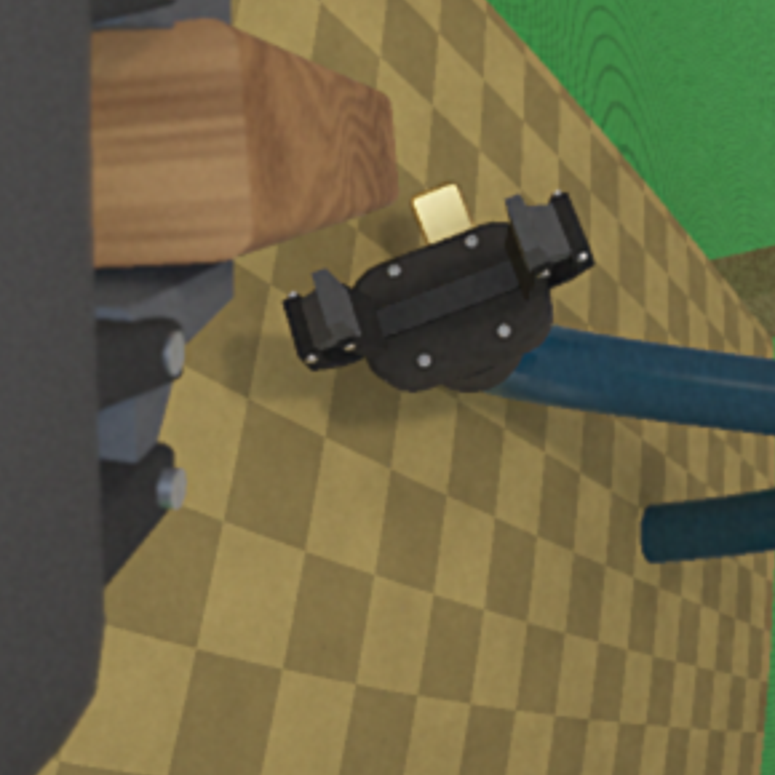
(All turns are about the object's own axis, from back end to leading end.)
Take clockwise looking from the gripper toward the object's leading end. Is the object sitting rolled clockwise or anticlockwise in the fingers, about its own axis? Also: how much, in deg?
anticlockwise, 5°

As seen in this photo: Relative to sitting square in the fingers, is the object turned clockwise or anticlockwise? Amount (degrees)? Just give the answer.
anticlockwise, 5°

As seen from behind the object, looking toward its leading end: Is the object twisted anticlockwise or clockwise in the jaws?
anticlockwise
